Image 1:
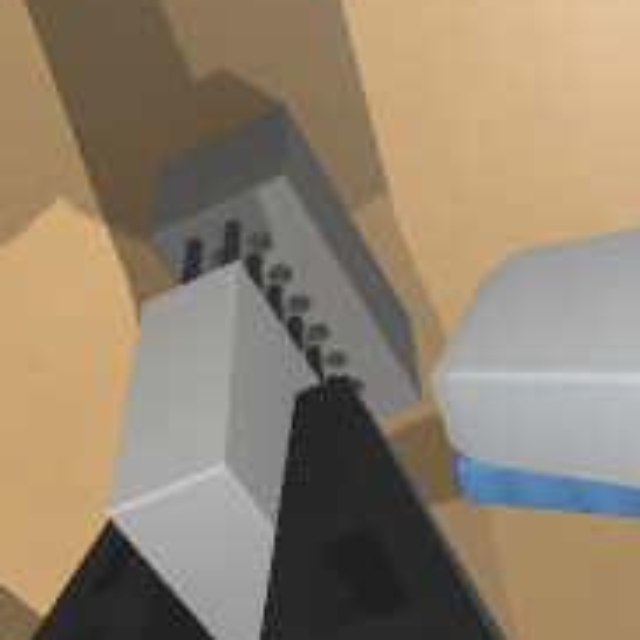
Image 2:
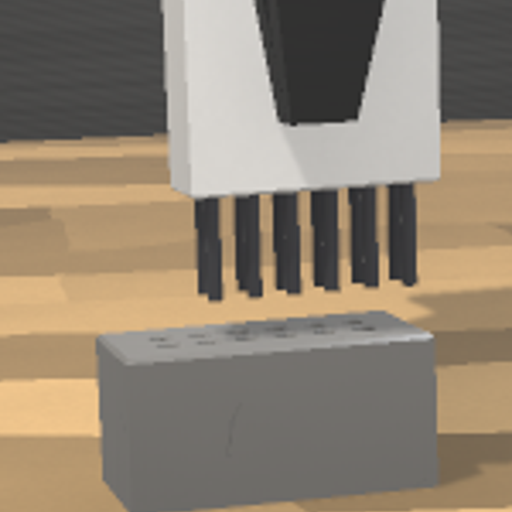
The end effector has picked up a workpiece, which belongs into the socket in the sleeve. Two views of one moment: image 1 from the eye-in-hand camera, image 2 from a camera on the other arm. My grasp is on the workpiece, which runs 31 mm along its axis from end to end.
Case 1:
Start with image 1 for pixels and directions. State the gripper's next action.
Move the workpiece 2.1 mm to the right and 3.8 mm away from the viewer. Then push it straight in.
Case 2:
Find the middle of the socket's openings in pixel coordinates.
[291, 326]
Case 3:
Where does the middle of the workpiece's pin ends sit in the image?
[266, 315]
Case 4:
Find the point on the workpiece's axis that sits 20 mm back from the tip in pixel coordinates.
[261, 484]
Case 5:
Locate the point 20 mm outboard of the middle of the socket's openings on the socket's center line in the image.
[291, 488]
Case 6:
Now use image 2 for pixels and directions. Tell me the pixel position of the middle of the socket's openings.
[261, 333]
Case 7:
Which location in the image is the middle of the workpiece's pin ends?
[307, 289]
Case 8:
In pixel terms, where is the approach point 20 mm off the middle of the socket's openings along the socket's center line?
[253, 105]
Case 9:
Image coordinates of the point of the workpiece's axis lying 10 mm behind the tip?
[303, 176]
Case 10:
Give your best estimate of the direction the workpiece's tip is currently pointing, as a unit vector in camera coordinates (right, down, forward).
[0.05, 0.98, 0.19]
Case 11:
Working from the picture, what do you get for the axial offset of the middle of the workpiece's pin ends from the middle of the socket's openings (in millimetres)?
3.6
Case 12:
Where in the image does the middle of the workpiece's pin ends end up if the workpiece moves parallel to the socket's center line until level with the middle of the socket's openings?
[308, 329]
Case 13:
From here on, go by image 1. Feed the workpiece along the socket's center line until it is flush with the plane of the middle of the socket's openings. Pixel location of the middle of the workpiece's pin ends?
[267, 291]
